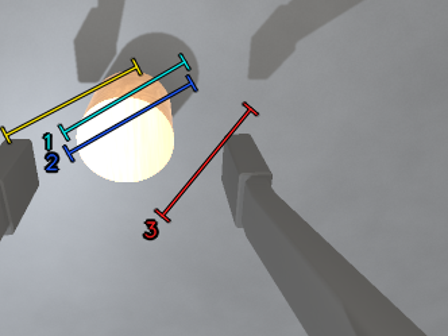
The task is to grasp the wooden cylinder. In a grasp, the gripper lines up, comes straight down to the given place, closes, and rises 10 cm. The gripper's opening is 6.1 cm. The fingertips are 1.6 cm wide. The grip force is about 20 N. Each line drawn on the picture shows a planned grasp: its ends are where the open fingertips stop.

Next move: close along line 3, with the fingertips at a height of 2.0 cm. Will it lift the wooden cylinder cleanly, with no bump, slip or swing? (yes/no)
no
